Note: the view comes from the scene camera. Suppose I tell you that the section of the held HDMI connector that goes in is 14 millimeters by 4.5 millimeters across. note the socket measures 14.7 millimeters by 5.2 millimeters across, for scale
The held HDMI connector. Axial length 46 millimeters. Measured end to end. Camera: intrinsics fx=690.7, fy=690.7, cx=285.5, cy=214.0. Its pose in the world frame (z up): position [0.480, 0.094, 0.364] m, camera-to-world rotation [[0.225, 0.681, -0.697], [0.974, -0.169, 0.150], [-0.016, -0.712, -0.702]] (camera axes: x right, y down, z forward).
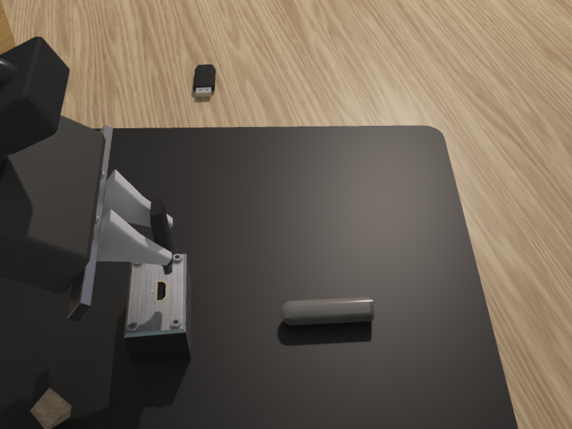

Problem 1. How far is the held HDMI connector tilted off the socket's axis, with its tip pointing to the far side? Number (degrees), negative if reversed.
-7
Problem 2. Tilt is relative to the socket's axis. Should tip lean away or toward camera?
away
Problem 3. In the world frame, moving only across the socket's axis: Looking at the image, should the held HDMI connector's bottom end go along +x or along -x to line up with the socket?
-x
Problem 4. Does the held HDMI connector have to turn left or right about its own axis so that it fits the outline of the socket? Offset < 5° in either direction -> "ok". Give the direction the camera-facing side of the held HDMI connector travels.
ok
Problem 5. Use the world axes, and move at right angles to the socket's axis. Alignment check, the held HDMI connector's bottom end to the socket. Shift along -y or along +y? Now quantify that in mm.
8 mm -y
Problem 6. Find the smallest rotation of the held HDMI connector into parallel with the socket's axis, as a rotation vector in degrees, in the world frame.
[-1, 7, 0]
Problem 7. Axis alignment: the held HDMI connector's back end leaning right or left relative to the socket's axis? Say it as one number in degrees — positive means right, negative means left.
0
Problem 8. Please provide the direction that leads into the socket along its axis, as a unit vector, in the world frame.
[0.00, 0.00, -1.00]
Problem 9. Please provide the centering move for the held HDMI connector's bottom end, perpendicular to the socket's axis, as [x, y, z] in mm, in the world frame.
[-1.3, -7.5, 0.0]
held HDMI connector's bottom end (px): (169,266)
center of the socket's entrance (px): (161,290)
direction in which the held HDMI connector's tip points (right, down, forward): [0.06, 0.78, 0.62]
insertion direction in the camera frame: [0.02, 0.71, 0.70]
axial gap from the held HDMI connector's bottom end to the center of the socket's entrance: 22 mm
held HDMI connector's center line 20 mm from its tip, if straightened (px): (164,244)
